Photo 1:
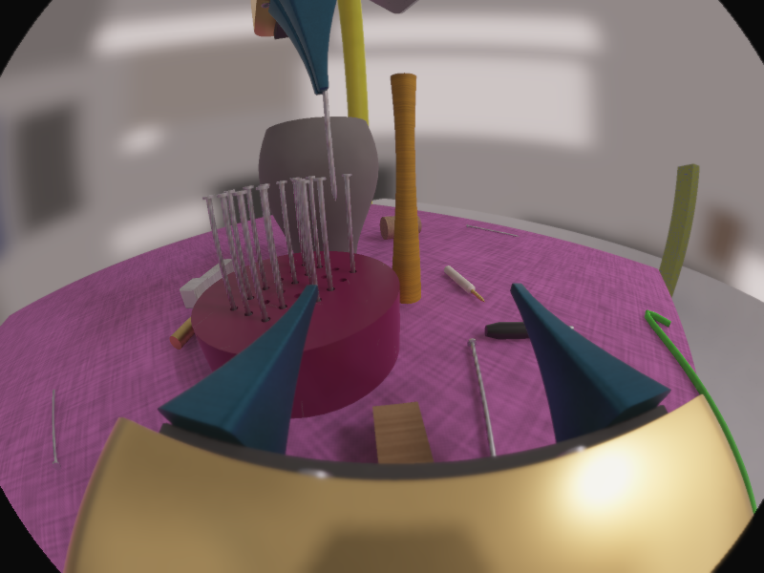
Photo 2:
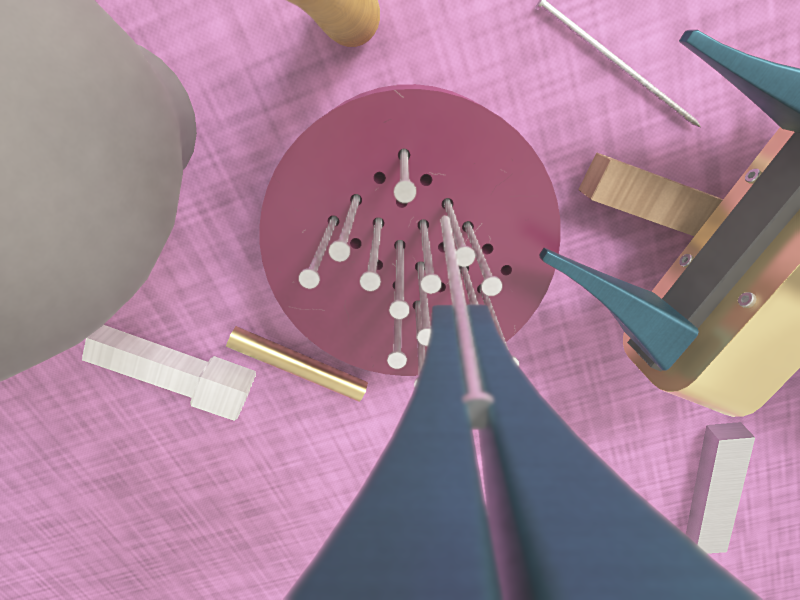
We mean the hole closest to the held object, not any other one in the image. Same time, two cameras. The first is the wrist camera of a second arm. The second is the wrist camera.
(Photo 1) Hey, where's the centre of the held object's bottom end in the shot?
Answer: (335,200)
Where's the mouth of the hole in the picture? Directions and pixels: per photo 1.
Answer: (342,279)
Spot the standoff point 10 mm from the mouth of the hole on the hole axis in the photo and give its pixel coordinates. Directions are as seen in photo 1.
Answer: (340,260)
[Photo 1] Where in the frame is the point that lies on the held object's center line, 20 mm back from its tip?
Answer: (330,154)
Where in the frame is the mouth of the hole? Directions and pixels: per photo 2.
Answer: (426,179)
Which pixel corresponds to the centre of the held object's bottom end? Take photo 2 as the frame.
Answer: (444,215)
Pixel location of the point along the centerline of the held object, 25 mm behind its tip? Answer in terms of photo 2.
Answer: (450,253)
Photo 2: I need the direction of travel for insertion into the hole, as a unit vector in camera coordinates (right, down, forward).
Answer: [0.00, -0.43, 0.90]
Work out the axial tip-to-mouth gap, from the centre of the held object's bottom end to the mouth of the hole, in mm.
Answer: 38 mm
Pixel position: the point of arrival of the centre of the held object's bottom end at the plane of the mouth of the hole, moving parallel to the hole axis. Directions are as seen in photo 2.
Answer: (435,182)
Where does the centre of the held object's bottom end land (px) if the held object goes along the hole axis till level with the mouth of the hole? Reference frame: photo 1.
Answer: (342,282)
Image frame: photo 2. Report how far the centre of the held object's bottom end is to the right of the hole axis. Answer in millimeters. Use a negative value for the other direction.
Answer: 3
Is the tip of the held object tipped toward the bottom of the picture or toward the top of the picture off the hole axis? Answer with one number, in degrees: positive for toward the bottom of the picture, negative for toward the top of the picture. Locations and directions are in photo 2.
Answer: -2
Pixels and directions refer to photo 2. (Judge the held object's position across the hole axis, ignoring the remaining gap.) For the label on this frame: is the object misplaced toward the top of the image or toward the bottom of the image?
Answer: Bottom
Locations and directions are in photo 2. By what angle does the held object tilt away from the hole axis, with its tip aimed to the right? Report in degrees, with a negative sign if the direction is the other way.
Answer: 1
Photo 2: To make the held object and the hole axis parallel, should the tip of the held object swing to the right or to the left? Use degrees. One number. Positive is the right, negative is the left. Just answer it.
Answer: -1
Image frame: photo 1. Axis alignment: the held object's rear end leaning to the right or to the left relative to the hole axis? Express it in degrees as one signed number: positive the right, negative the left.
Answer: -3
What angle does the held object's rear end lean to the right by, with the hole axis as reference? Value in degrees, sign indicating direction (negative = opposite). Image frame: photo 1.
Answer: -3
